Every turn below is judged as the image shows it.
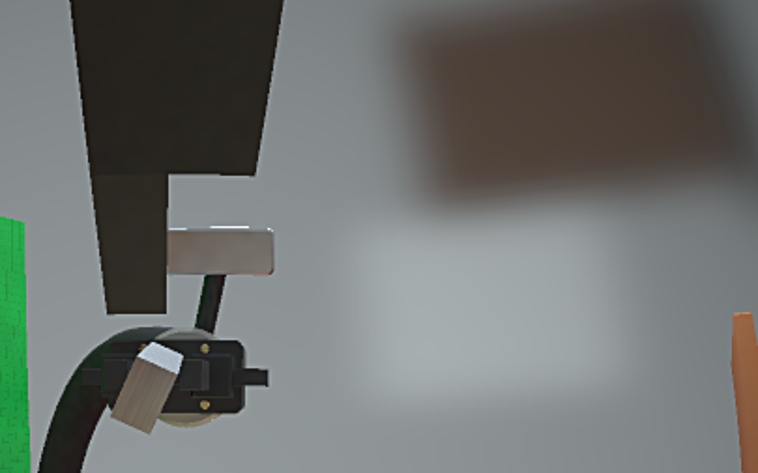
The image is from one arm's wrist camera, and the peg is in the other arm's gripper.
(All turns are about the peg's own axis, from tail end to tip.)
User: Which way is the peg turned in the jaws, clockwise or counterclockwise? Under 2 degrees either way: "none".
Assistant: Clockwise
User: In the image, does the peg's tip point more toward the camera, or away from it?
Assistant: Toward
